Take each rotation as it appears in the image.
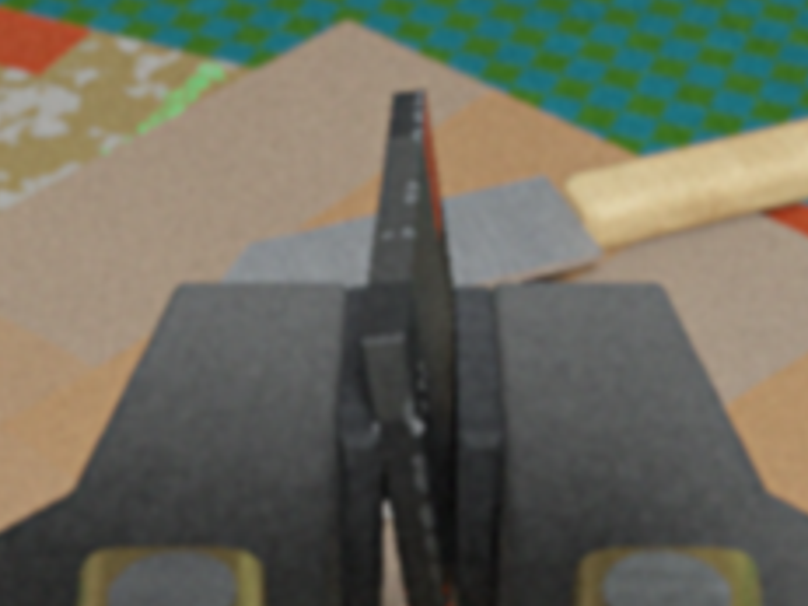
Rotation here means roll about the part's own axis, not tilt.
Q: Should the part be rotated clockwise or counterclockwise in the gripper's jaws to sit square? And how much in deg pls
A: clockwise, 8 degrees
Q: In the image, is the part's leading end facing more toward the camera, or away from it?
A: away
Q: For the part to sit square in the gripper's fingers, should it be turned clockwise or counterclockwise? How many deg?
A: clockwise, 8 degrees
